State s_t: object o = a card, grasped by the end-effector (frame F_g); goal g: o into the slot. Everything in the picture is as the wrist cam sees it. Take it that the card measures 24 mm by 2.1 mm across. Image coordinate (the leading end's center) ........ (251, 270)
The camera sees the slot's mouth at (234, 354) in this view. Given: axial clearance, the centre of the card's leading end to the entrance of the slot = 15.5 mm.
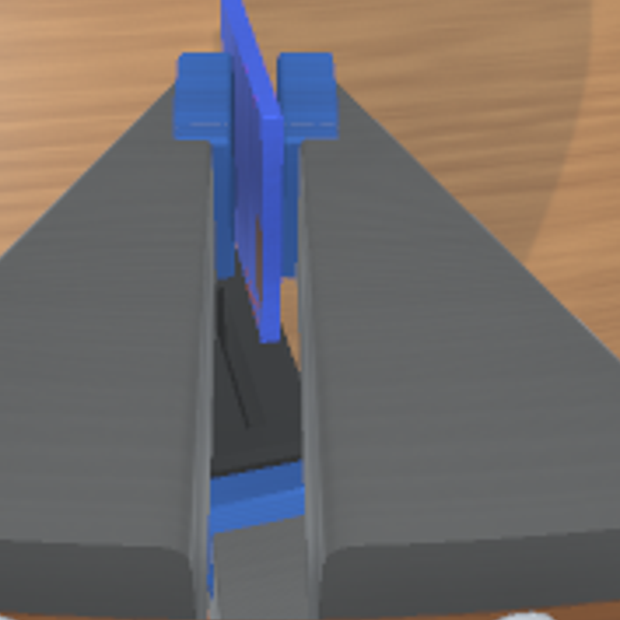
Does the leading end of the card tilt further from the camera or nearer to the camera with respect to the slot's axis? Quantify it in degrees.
0°

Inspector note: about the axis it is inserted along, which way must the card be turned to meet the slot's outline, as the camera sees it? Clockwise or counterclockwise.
counterclockwise

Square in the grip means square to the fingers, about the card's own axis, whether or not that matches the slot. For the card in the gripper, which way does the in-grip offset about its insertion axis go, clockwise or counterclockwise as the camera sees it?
counterclockwise

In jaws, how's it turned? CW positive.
-11°

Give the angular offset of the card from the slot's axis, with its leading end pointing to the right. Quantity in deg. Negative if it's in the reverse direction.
-1

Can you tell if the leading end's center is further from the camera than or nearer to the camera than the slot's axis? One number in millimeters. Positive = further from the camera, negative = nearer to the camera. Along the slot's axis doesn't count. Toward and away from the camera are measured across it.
0
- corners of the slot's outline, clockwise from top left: (204, 290), (223, 287), (267, 424), (246, 428)
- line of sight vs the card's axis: 45°
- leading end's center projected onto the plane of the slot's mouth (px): (253, 354)
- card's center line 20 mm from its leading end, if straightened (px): (248, 141)
